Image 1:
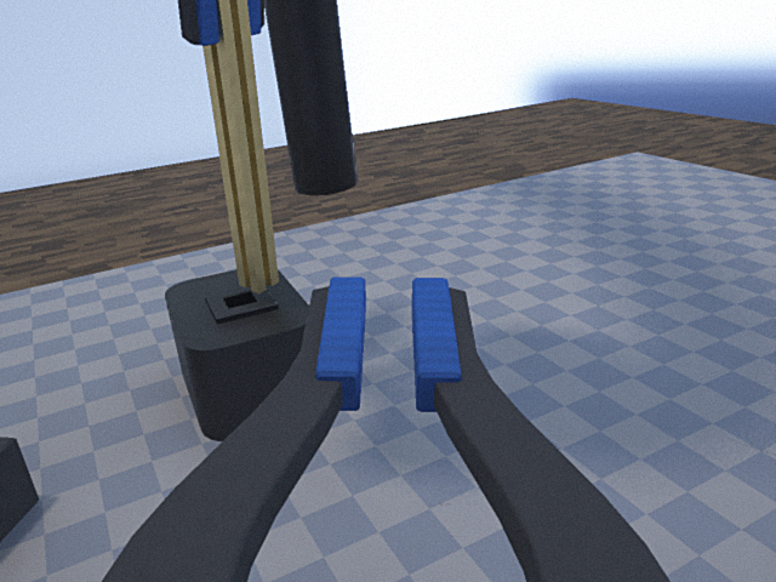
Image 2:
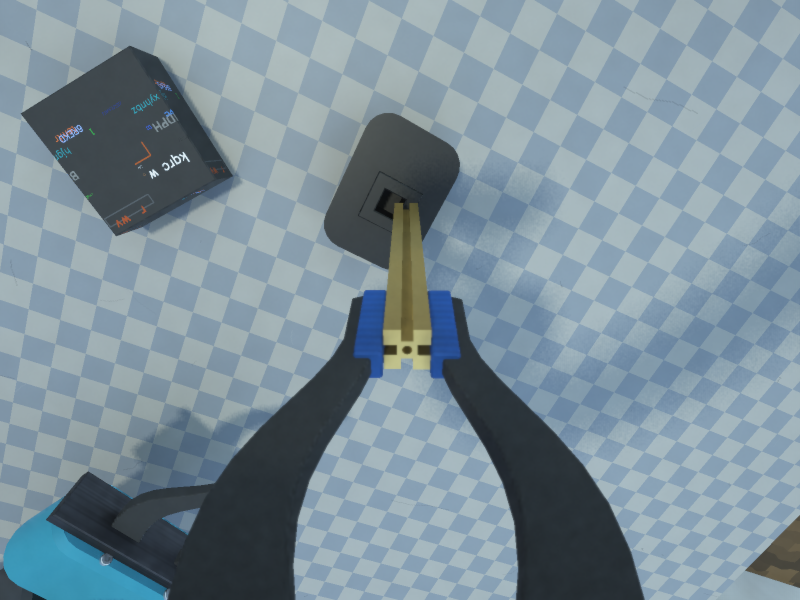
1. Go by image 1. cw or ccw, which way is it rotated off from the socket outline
ccw
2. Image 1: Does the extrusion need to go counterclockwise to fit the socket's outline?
No
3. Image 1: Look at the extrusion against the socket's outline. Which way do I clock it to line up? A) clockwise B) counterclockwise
A
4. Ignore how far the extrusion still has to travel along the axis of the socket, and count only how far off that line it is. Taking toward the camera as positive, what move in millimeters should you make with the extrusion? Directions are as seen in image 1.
1.4 mm
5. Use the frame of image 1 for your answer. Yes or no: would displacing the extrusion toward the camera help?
Yes
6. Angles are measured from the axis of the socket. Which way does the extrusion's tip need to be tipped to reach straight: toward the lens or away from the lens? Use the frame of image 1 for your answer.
Toward the lens, by 8°.
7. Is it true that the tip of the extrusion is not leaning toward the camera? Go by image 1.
Yes
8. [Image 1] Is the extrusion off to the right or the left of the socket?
It's off to the right.
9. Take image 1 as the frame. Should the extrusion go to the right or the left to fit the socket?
It should go to the left.
